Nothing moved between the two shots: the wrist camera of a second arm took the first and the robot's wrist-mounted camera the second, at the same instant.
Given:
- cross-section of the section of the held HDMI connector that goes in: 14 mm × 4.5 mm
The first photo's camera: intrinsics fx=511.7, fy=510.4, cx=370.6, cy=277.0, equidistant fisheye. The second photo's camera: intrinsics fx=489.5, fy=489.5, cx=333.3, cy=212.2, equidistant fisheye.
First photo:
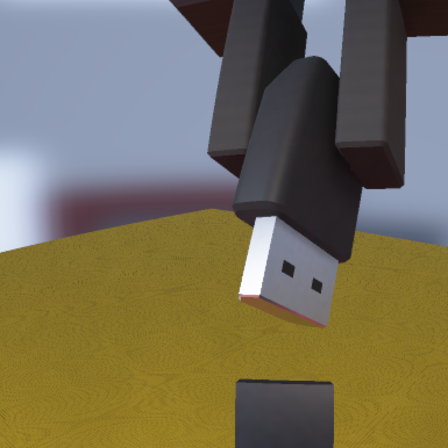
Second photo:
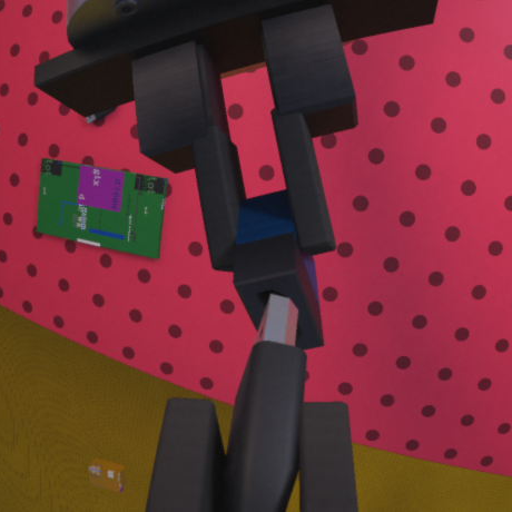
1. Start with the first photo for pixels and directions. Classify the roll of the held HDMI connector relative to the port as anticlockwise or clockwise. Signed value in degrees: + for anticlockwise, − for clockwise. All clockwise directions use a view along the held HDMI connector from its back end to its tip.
-30

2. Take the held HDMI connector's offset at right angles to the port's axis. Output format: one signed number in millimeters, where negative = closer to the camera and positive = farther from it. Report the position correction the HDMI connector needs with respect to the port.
7

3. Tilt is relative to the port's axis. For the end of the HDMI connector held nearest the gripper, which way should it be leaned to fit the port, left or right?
left

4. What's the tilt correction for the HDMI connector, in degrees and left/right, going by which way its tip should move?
9° right

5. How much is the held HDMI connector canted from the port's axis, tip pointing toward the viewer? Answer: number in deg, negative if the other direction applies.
2

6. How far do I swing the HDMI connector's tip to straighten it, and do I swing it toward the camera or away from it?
2°, away from the camera
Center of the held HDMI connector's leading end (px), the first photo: (280, 313)
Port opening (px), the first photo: (291, 381)
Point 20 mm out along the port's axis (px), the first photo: (296, 228)
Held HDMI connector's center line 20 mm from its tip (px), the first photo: (312, 157)
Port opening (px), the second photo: (281, 318)
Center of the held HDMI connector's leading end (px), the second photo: (275, 324)
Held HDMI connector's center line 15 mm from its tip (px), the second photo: (263, 414)
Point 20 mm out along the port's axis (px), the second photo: (286, 420)
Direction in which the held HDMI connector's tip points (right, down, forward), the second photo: [0.03, -0.64, 0.77]
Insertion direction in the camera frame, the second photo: [-0.10, -0.58, 0.81]
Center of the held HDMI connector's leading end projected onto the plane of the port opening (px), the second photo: (274, 289)
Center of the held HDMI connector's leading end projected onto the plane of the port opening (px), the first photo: (278, 380)

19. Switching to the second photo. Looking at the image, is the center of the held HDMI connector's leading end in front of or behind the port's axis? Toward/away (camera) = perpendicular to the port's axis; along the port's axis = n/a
In front

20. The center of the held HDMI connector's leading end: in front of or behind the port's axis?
In front
